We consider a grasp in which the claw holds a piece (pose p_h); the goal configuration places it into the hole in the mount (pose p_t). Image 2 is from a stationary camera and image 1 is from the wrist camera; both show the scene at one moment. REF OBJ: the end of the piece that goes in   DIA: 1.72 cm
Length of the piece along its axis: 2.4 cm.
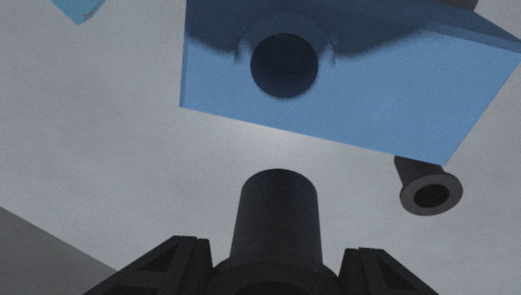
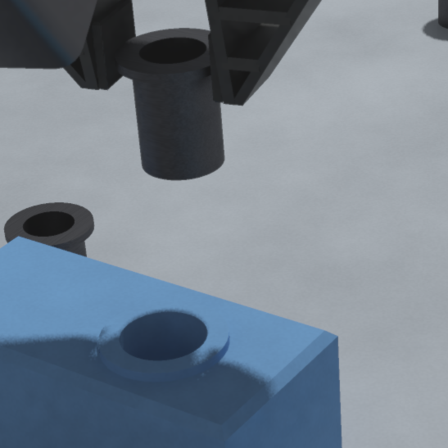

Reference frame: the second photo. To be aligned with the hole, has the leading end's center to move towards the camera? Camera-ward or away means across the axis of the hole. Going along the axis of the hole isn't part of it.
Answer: Yes
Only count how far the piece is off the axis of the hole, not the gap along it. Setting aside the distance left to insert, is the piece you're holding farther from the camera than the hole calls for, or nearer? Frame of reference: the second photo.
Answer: Farther
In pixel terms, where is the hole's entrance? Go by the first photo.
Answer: (283, 67)
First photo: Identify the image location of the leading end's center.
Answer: (278, 197)
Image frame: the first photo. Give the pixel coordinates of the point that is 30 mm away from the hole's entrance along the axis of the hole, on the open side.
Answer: (280, 128)
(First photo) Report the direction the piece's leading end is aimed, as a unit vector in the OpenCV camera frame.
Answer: [0.08, -0.59, 0.80]
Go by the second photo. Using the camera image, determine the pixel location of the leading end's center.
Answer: (183, 161)
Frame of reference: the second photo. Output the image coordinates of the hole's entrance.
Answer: (163, 335)
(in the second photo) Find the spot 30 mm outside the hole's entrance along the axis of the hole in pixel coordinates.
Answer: (149, 209)
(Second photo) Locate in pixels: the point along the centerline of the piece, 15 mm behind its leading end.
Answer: (176, 94)
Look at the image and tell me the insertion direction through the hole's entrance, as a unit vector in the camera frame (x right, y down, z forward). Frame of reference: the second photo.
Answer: [0.08, 0.85, 0.52]
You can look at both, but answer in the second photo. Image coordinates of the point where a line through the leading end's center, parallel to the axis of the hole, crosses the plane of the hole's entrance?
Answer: (195, 293)
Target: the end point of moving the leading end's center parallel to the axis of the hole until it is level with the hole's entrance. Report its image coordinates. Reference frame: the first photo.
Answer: (282, 121)
